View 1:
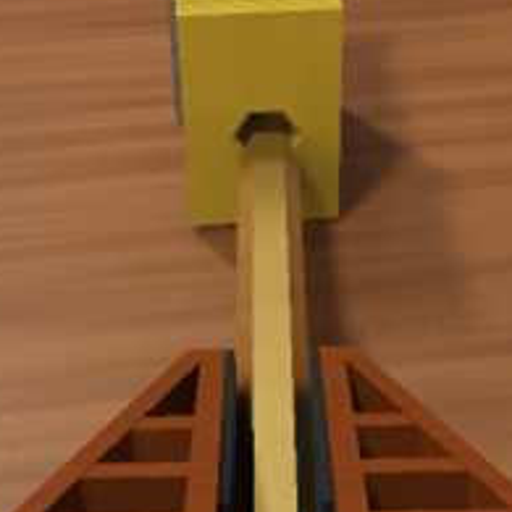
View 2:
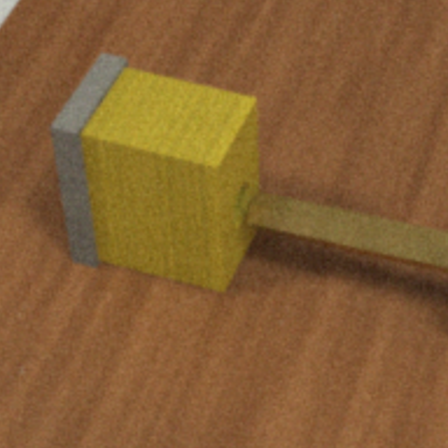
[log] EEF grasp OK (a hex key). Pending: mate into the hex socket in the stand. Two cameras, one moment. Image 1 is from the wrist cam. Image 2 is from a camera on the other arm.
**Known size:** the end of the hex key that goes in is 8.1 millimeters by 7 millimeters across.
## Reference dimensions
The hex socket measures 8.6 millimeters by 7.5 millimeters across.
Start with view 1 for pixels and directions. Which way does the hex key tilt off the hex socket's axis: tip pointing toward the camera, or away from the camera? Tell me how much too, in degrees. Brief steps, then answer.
Tip at [268, 153]
50 mm back along its center line: [272, 384]
If it were straight, that would be at [304, 417]
The difference has a component of 34.6 px toward the camera
At about 6.26 px/mm, that's 34.6 / 6.26 = 5.5 mm
Its tail end leans asin(5.5 / 50) = 6° that way, so its tip points away from the camera
Final answer: 6° away
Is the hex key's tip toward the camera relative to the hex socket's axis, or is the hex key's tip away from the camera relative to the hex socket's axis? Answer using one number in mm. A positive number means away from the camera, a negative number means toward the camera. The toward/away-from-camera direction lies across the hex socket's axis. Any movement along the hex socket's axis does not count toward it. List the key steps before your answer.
View 1: tip at [268, 153], hex socket at [266, 138]
View 2: tip at [253, 209], hex socket at [241, 204]
Let g be the gap along the axis, d the offset away from view 1's camera, and s the offset to the right in view 1
s ≈ 0.0 mm
In view 1 it looks 2.1 mm out along the axis: 0.58 g + 0.81 d = 2.1
In view 2 it looks 2.7 mm out along the axis: 0.96 g + 0.21 d + 0.17 s = 2.7
Solving: g = 2.7 mm, d = 0.7 mm
Final answer: 0.7
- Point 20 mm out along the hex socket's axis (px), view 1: [279, 228]
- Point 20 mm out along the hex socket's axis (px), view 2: [334, 227]
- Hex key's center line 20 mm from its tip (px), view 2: [344, 230]
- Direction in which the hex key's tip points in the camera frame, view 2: [-0.92, -0.23, 0.31]
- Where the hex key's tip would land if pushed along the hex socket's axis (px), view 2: [241, 206]
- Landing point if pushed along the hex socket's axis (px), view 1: [266, 141]
